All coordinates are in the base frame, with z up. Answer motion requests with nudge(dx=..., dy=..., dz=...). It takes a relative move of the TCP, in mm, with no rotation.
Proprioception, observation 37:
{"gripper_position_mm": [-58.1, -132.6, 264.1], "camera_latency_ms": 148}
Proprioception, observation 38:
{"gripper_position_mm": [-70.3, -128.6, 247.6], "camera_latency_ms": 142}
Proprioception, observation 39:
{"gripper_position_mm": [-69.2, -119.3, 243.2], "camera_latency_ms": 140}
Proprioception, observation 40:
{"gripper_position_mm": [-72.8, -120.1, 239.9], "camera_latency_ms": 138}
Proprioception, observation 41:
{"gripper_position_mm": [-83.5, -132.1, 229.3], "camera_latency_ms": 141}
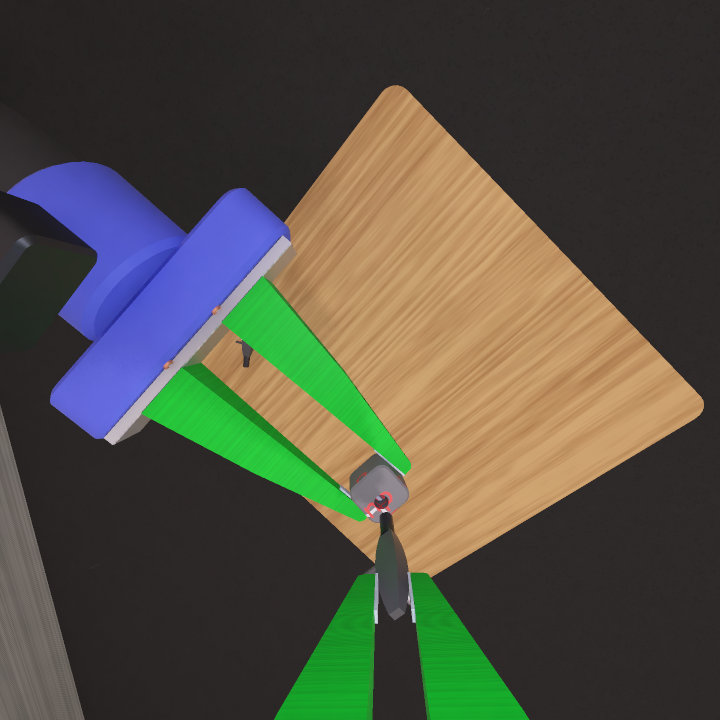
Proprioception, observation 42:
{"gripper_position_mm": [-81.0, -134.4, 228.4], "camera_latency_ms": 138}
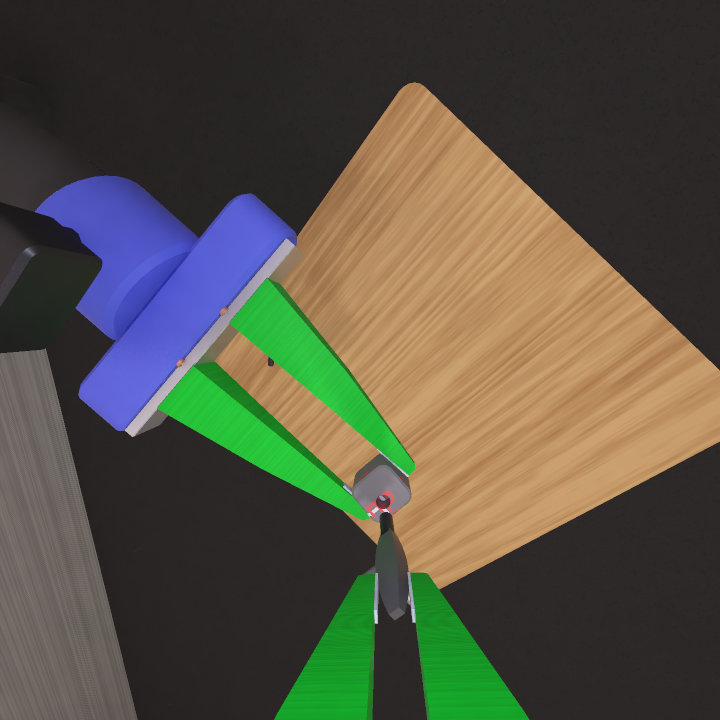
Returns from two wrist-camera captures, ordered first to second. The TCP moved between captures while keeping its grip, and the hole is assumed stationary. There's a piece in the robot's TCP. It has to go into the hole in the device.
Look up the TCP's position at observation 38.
[-70.3, -128.6, 247.6]
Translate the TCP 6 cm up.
nudge(dx=0.0, dy=0.0, dz=60.0)
